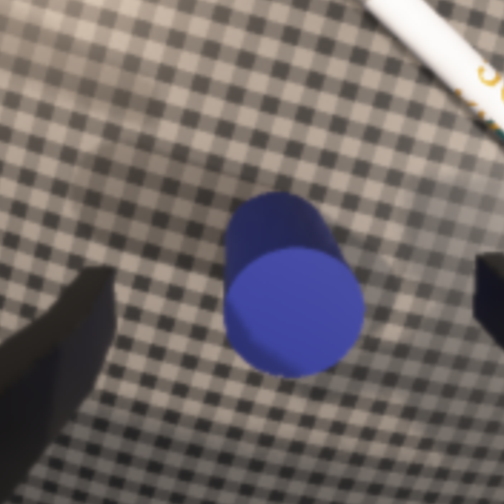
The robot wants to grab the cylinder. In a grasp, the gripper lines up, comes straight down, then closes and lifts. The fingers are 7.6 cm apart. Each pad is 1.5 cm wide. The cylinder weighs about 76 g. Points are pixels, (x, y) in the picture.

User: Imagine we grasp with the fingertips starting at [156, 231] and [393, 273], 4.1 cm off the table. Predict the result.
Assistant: It's held firmly, and lifts cleanly.
